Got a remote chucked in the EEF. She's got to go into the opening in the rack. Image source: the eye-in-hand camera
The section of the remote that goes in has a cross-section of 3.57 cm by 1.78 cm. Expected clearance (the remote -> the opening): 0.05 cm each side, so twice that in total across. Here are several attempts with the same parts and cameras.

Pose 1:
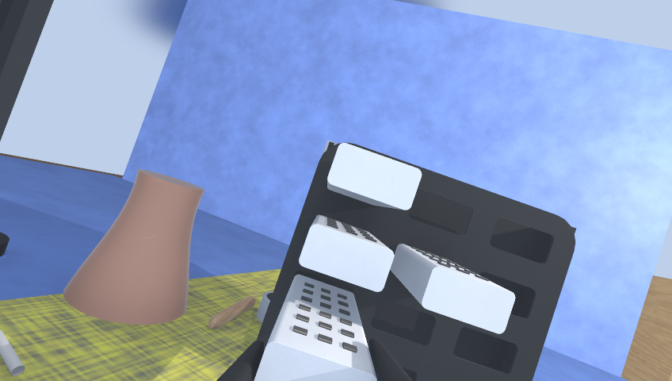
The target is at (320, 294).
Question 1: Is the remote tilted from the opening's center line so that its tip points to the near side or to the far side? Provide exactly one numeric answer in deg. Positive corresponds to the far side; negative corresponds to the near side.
0
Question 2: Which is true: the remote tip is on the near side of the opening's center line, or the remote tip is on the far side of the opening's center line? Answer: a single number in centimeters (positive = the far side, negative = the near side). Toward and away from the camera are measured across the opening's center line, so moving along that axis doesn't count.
0.00
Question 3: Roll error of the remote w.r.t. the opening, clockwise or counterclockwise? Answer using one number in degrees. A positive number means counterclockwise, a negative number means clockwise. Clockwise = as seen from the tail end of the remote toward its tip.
0
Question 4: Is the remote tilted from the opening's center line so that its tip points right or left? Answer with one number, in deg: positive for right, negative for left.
0
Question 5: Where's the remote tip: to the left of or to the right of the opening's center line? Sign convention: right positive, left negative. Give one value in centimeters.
-0.01
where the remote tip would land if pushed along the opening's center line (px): (320, 294)
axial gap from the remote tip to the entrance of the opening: 0.87 cm

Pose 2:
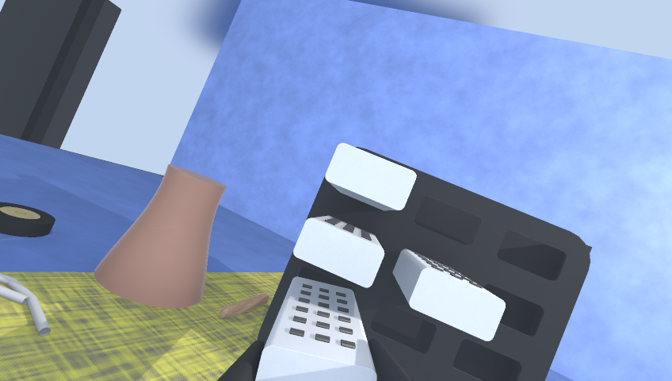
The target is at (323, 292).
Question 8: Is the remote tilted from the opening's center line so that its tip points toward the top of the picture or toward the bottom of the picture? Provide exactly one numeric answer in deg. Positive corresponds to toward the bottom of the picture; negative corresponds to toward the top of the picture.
-2
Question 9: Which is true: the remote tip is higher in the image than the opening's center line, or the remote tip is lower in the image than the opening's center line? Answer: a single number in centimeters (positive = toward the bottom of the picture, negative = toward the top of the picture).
0.01
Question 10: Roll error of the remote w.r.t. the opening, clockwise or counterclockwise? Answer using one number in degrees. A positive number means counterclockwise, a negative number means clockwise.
9
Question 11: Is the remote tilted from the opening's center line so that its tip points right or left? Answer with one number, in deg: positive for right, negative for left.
-6
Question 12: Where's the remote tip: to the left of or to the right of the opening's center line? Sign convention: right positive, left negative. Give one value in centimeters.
0.00
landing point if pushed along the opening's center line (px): (323, 292)
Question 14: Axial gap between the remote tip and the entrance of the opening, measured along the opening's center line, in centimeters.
Can't tell exactly when looking along the axis: about 0.00 to 2.20 cm. A side view would help.

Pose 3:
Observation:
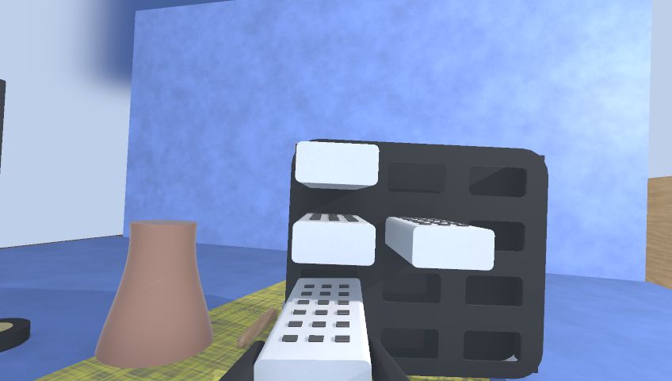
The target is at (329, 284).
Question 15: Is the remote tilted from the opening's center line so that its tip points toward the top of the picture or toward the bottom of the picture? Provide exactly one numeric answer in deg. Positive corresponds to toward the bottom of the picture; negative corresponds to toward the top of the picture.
-2
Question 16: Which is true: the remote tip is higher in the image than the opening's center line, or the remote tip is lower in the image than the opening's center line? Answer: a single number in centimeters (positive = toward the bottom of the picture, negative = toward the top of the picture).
0.00
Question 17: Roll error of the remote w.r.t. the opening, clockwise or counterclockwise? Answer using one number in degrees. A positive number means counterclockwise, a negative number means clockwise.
3
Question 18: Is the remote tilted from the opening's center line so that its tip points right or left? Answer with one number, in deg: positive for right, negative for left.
3
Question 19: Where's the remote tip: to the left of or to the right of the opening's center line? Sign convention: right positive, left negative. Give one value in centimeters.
-0.05
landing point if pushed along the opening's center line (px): (328, 285)
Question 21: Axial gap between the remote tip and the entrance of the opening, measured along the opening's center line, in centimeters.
Can't tell exactly when looking along the axis: about 0.30 to 2.60 cm. A side view would help.

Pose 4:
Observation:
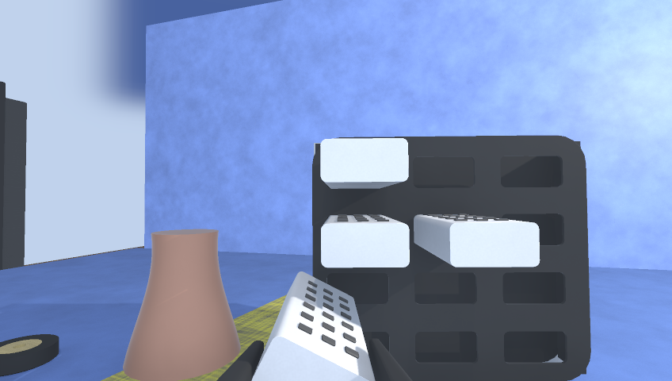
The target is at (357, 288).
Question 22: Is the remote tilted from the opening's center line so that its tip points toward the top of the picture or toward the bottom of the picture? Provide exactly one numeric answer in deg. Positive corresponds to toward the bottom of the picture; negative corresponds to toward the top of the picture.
0
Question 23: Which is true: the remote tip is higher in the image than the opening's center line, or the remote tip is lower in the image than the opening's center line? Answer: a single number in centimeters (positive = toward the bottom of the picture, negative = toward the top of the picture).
0.26
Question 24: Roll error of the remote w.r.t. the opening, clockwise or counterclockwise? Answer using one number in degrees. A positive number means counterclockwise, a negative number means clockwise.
-28
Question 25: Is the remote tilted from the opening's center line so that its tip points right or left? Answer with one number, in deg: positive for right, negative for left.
-2
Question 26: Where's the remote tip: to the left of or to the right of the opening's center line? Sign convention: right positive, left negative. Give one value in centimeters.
-2.16
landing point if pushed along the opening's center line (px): (321, 293)
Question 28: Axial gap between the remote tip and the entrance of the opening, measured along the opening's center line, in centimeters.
Can't tell exactly when looking along the axis: about 0.00 to 1.80 cm. A side view would help.

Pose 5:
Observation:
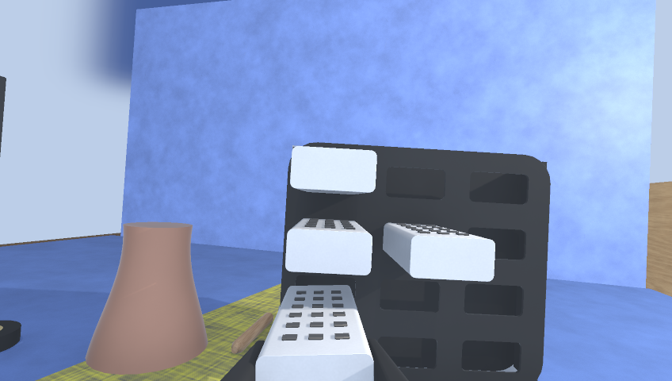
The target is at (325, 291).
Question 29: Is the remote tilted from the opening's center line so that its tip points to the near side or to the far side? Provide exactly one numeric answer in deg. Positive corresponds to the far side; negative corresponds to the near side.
1
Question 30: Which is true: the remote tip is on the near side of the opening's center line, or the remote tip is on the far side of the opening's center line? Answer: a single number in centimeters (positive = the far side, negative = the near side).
0.14
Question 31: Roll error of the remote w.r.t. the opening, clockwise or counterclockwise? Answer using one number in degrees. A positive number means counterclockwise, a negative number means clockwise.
4
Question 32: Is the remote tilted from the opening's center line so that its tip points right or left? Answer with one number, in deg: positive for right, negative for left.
0
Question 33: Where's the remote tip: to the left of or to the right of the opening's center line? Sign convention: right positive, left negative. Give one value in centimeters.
-0.32
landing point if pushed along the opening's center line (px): (319, 293)
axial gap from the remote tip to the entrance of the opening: 1.48 cm

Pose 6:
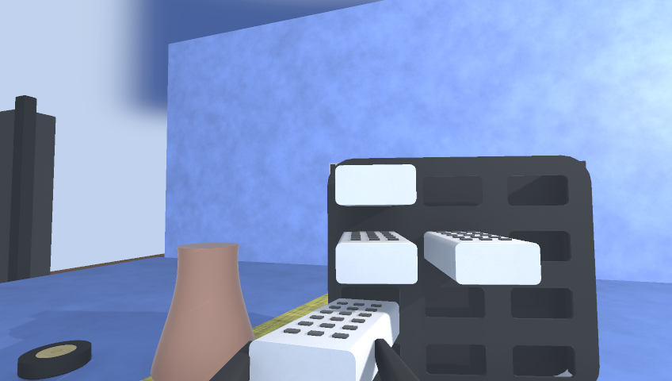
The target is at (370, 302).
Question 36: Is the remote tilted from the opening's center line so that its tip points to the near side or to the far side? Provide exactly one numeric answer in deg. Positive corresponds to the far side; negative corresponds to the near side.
8
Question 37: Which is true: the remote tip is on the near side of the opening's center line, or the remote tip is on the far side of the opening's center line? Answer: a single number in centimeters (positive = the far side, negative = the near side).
0.06
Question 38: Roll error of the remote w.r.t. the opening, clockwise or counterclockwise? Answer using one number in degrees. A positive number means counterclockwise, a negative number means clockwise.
0
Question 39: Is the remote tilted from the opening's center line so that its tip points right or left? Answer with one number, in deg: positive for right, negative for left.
14
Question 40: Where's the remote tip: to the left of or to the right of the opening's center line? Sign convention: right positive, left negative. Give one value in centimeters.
-0.34
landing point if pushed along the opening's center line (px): (365, 303)
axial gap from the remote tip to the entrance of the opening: 2.61 cm

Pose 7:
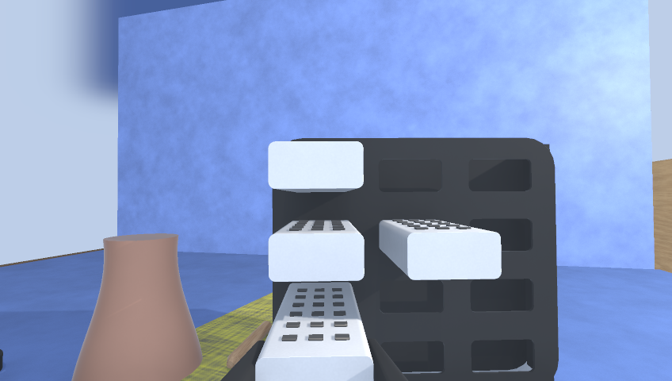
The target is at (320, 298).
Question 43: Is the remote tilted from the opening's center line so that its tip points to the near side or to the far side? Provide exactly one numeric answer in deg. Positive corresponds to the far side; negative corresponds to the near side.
0
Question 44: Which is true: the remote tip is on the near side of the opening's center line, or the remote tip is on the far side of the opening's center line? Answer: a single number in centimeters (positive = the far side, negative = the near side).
0.00
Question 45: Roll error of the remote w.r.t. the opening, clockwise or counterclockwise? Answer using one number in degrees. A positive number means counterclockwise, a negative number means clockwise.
0
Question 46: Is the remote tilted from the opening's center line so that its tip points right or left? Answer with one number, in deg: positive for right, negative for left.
0
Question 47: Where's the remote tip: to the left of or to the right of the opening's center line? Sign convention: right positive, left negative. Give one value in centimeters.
0.00
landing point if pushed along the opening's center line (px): (320, 298)
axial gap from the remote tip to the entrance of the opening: 0.01 cm

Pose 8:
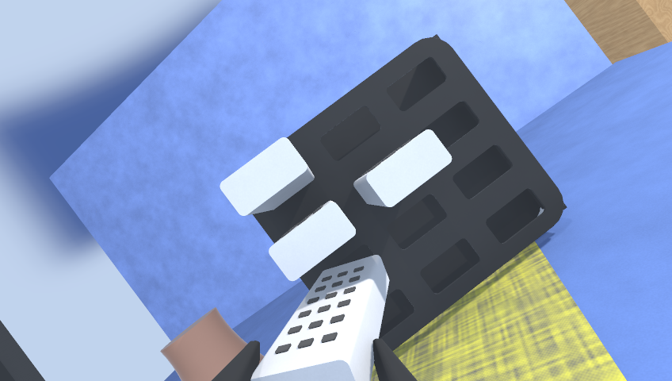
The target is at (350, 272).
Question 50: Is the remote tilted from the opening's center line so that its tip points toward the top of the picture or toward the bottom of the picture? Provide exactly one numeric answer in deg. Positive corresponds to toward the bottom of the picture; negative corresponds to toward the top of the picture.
-10
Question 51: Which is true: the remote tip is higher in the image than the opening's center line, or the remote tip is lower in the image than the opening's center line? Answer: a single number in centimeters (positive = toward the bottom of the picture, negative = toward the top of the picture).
-0.20
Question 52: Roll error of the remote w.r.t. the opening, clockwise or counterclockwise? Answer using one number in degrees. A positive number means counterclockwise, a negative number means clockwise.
-16
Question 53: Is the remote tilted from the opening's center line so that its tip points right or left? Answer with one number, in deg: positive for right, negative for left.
14
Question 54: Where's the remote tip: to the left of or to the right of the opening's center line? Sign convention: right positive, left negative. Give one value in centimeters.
0.09
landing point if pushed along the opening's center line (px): (352, 269)
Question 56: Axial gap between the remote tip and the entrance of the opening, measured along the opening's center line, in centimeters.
Can't tell exactly when looking along the axis: about 0.50 to 2.80 cm. A side view would help.
